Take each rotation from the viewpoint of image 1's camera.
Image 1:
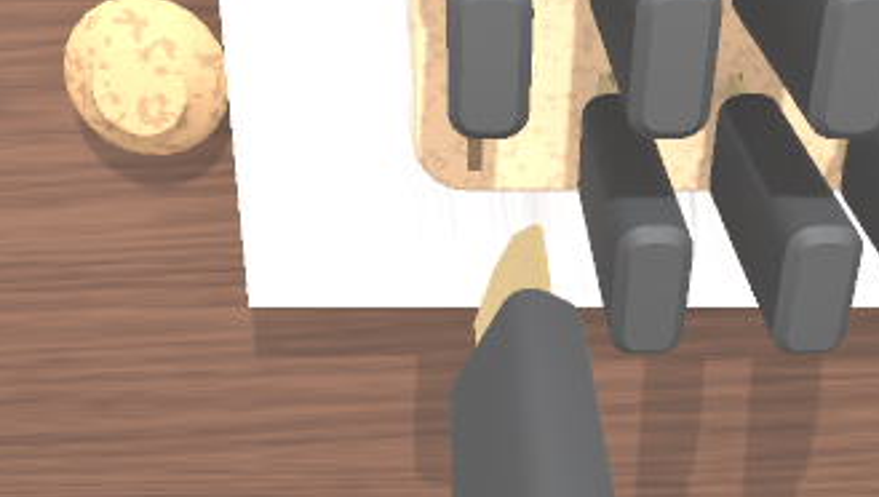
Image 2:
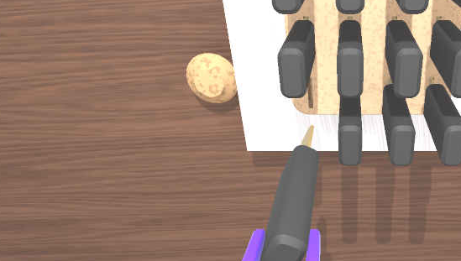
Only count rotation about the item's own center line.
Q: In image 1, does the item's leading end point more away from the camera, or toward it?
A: Away
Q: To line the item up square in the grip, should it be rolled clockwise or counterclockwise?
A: Counterclockwise
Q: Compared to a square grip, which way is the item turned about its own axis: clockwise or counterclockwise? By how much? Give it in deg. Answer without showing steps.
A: Clockwise, 27°
